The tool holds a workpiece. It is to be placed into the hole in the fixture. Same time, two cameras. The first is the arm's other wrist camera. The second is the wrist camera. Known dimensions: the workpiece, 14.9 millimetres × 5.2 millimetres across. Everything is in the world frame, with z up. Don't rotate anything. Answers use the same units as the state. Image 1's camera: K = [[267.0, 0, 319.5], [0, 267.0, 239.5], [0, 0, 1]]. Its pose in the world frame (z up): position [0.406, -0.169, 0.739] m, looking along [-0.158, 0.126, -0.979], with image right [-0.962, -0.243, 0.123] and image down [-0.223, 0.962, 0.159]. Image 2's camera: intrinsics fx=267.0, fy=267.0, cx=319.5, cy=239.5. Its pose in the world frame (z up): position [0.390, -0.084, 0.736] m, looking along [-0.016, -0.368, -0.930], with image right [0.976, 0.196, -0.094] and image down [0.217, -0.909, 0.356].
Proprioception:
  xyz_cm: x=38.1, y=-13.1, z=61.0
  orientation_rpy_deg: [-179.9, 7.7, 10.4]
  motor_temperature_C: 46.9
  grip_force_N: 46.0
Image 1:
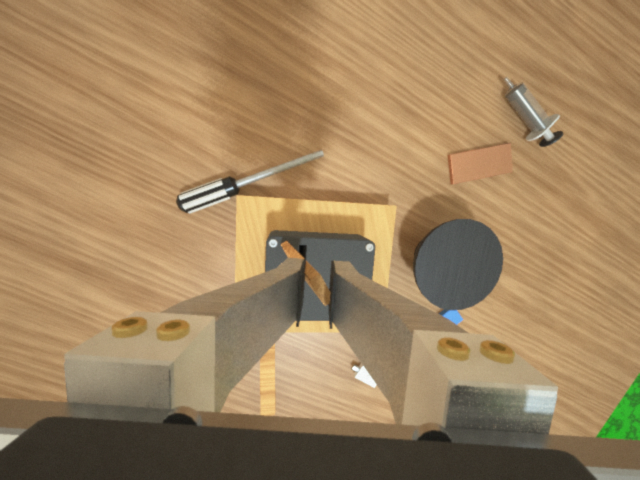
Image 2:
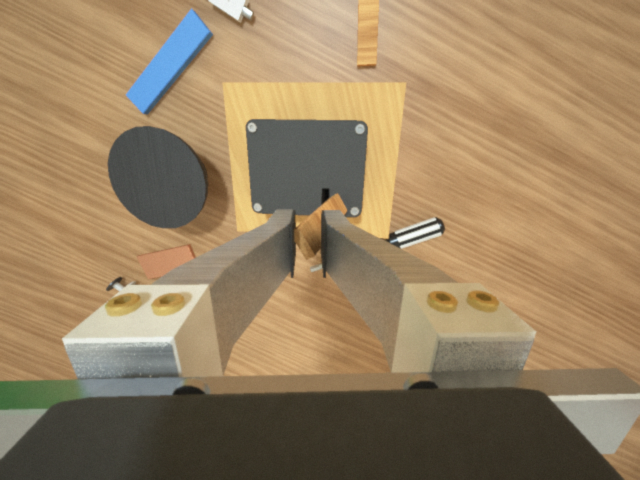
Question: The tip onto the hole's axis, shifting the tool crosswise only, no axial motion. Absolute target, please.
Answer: x=37.0, y=-13.0, z=61.0
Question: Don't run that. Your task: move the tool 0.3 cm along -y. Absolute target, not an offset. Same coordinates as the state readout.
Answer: x=38.1, y=-13.4, z=61.0
